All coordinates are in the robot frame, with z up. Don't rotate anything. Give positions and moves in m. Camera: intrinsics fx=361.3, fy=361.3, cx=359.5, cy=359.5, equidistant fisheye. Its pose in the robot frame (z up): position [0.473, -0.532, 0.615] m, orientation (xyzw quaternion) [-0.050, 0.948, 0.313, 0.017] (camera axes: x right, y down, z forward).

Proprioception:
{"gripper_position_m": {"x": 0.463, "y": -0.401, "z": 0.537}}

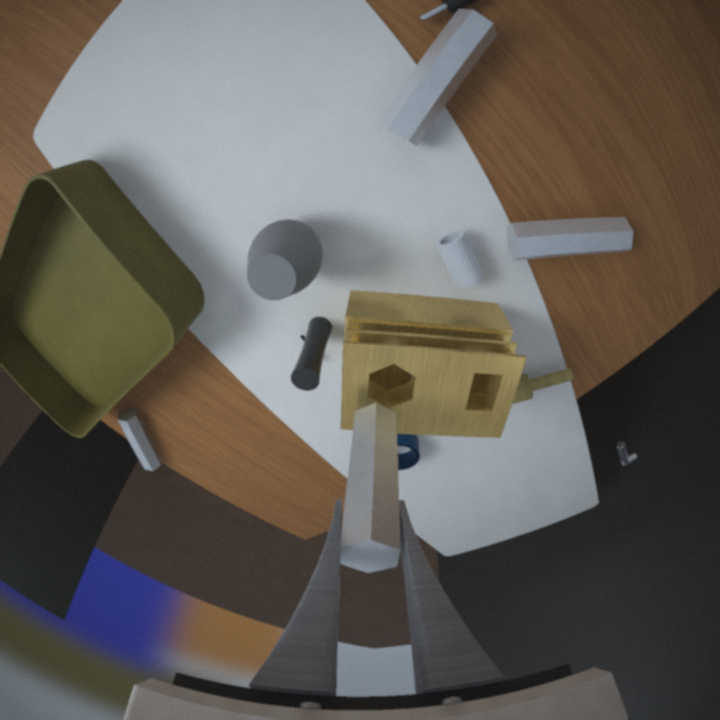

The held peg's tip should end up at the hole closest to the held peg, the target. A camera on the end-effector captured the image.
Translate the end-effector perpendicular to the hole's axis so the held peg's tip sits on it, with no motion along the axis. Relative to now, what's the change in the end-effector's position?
{"x": -0.007, "y": -0.016, "z": -0.002}
